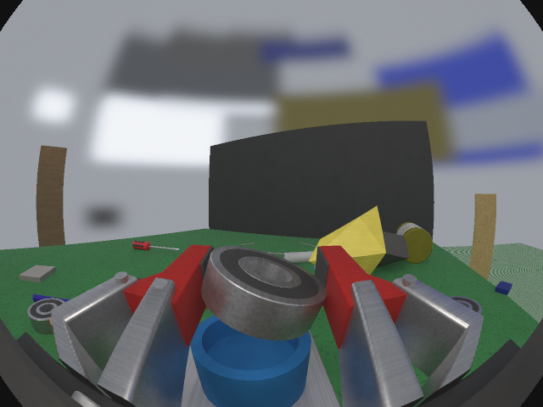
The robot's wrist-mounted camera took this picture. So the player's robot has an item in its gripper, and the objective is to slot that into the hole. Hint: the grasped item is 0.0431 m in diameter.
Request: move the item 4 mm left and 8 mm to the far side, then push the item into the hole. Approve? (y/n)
No. Tilt the item's upper end 19 deg left and 4 deg to the far side, pivoting on its bottom. Then make that move, and push it straight in.
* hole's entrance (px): (250, 336)
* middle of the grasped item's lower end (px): (258, 301)
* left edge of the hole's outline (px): (202, 335)
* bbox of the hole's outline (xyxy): [202, 313, 299, 370]
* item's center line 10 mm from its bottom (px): (267, 278)
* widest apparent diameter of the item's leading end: 117 px
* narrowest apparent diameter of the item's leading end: 57 px
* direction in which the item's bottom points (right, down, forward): [-0.33, 0.94, 0.03]
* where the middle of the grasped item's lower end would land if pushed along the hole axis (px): (259, 347)
